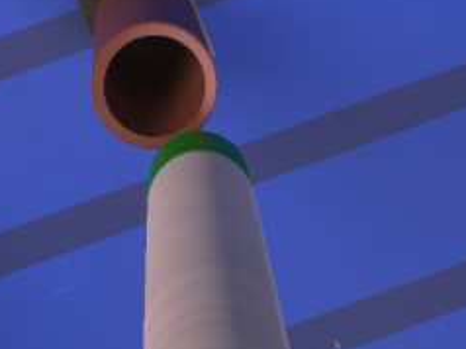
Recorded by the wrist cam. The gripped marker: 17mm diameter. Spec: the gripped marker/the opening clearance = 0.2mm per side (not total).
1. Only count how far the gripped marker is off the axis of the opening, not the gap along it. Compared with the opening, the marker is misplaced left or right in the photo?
Right

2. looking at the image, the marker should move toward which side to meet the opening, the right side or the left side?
the left side

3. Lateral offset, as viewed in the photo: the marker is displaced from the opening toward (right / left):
Right

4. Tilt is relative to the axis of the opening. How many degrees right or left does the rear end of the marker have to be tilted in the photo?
2° right.

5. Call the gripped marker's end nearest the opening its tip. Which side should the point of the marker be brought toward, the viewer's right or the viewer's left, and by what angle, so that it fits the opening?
The viewer's left, 2°

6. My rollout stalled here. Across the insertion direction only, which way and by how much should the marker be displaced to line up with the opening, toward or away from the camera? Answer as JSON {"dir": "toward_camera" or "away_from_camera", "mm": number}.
{"dir": "toward_camera", "mm": 16}

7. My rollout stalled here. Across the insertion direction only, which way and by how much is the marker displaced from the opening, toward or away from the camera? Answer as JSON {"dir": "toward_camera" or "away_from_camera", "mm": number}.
{"dir": "away_from_camera", "mm": 16}
